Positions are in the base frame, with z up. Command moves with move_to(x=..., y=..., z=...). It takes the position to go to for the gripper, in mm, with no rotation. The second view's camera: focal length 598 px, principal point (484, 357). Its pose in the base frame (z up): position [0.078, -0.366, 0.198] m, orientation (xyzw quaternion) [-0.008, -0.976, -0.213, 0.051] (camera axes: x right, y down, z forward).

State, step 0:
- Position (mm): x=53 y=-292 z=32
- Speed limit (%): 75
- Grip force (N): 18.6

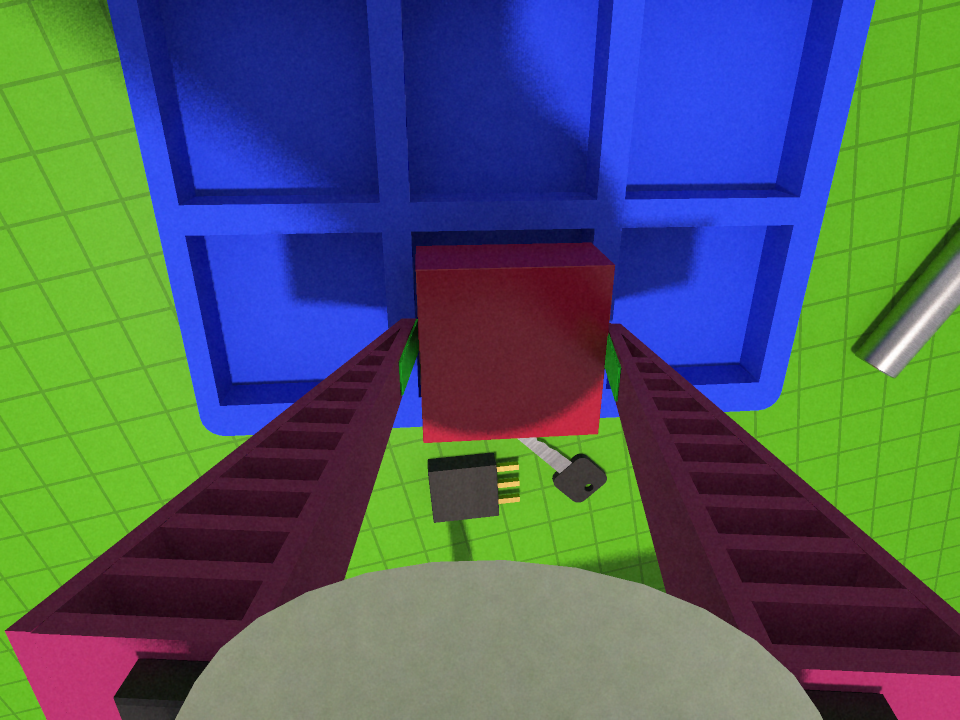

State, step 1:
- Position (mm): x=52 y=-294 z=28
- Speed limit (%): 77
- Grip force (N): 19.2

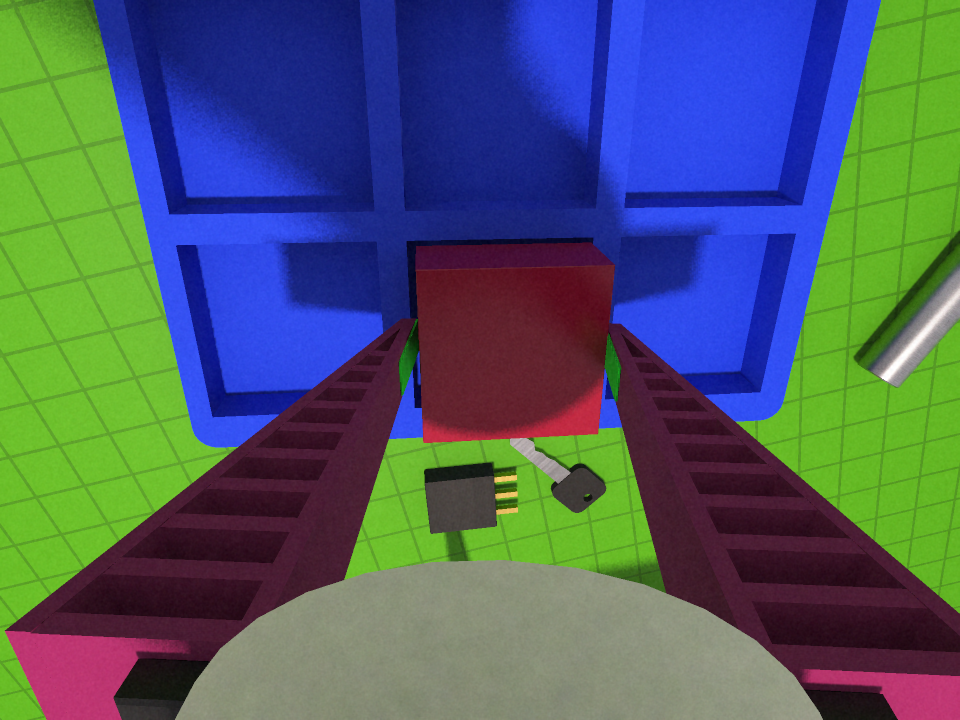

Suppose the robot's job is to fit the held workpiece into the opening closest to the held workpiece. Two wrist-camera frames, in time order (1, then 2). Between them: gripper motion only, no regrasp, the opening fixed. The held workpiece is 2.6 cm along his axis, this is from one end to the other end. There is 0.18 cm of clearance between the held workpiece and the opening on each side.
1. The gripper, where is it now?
x=52 y=-294 z=28
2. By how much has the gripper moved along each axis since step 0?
x=-1 y=-2 z=-4
